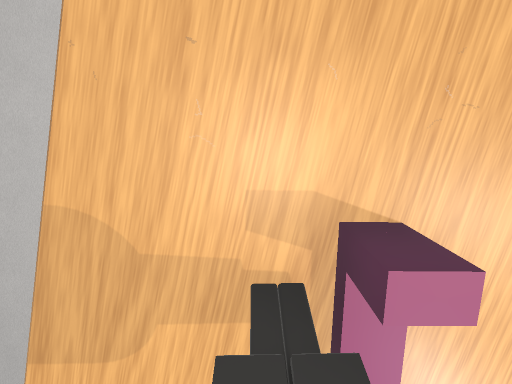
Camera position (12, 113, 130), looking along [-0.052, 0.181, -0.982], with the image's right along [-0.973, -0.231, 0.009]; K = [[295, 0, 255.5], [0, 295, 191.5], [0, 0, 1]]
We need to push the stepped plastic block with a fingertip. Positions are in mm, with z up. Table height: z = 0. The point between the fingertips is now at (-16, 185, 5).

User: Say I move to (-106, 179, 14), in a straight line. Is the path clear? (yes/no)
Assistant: no

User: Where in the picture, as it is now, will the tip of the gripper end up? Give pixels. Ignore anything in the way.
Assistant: (474, 342)

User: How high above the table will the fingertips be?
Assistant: 14 mm
